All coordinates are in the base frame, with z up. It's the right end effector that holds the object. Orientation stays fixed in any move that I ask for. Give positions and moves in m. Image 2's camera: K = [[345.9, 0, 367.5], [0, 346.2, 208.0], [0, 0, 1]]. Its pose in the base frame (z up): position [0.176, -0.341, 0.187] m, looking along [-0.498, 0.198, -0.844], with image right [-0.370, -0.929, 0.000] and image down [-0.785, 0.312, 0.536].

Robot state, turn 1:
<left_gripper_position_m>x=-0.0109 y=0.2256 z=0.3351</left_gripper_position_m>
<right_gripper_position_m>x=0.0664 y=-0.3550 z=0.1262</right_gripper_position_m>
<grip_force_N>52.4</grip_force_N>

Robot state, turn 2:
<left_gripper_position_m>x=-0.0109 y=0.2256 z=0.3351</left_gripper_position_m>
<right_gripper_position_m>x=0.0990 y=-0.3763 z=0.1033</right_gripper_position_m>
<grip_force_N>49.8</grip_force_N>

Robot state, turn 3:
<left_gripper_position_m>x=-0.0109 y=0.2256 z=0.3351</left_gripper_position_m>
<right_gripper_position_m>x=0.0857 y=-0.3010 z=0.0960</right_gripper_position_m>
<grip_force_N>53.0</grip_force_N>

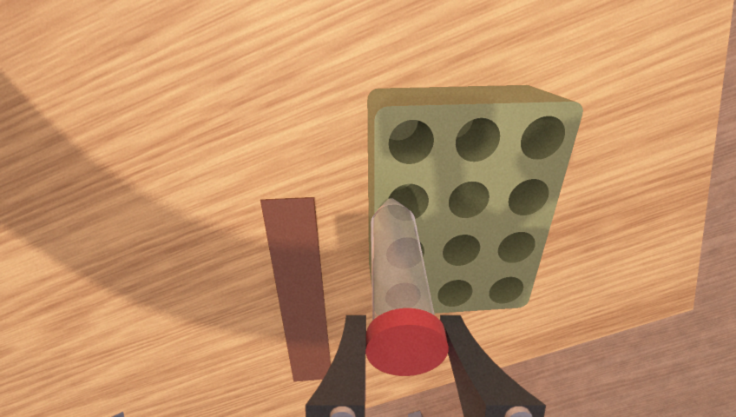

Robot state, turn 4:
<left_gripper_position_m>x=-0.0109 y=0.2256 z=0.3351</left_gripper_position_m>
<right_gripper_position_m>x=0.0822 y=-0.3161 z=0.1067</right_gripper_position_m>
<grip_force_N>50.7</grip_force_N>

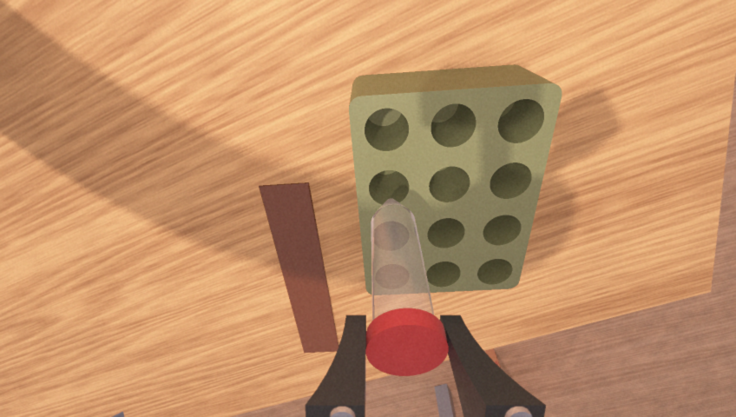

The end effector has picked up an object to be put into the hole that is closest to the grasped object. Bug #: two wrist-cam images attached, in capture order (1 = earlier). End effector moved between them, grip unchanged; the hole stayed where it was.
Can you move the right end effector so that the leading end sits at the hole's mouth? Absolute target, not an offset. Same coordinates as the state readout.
x=0.0835 y=-0.3162 z=0.0935
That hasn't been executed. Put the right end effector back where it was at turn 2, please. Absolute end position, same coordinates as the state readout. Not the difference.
x=0.0990 y=-0.3763 z=0.1033
